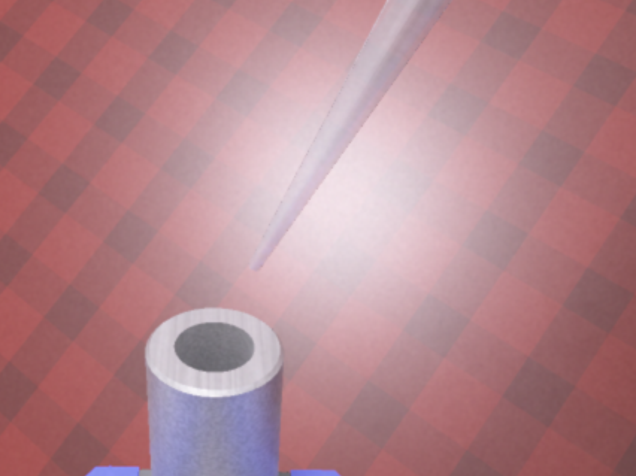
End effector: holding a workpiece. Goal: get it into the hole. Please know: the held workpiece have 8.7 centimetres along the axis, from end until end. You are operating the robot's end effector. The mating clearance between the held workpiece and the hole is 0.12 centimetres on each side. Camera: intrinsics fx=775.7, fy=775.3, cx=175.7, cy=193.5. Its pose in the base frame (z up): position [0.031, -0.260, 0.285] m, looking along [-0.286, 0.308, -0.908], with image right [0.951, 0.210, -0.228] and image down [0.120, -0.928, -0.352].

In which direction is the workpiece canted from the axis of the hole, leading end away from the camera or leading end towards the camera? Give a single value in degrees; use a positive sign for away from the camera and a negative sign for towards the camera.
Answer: 15
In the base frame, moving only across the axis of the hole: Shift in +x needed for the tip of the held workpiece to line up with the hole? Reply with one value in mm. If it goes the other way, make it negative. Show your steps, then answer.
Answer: Move right ≈ -3.5 mm, along [0.97, 0.17, -0.16]
Move away from the camera ≈ 4.7 mm, along [-0.24, 0.71, -0.66]
x: -3.5 × 0.97 + 4.7 × -0.24 = -4.5 mm
Answer: -4.5
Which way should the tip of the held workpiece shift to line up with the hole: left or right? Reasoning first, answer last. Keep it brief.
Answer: Leading end at (254, 266), hole at (214, 346)
Gap along the axis ≈ 12.1 mm
Pushed straight in, it lands at (251, 379)
Its miss has a component of 37.2 px right
Scale that way ≈ 10.7 px/mm
Offset = 37.2 / 10.7 = 3.5 mm
Answer: left
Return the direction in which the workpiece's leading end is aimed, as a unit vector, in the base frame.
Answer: [-0.41, -0.50, -0.76]
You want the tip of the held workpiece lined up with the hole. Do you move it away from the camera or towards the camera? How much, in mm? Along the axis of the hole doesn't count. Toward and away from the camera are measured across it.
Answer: away, 4.7 mm
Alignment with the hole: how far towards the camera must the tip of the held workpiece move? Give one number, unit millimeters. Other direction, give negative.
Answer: -4.7
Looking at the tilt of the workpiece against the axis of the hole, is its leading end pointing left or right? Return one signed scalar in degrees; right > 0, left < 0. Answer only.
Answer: -21
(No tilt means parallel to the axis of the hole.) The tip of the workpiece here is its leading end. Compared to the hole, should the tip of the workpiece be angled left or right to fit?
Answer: Right.
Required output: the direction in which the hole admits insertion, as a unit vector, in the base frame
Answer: [0.00, -0.68, -0.73]
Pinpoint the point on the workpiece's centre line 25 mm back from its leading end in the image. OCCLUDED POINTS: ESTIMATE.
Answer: (407, 17)
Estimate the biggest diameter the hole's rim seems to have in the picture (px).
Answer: 80 px
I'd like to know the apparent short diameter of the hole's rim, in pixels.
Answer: 50 px
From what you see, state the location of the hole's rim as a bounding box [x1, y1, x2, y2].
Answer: [174, 322, 254, 372]
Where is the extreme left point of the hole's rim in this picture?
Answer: (174, 345)
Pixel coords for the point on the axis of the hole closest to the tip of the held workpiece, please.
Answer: (214, 237)
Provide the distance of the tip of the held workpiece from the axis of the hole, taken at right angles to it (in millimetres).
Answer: 5.8 mm
